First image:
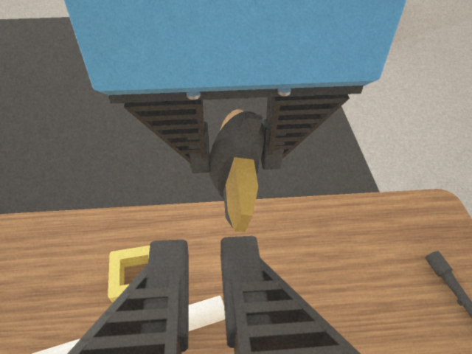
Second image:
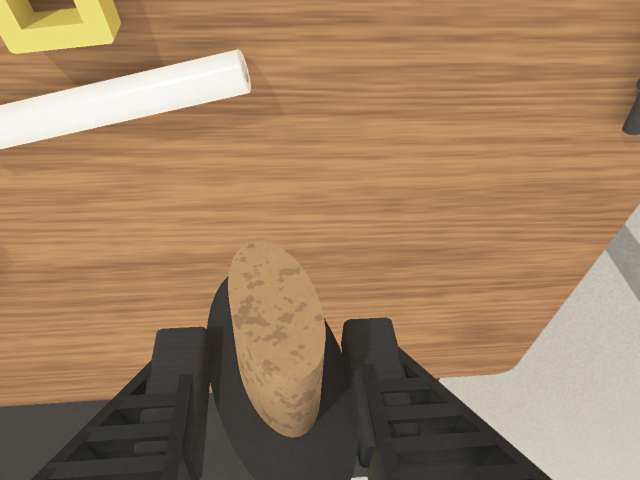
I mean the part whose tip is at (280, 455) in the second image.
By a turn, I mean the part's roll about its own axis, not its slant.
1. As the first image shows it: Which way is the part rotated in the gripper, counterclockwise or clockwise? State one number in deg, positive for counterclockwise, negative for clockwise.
-13
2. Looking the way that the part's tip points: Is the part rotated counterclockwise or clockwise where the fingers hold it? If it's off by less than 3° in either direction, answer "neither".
counterclockwise
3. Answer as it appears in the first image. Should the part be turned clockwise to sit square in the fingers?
no
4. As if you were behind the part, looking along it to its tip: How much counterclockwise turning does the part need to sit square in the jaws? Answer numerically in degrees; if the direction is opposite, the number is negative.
-13
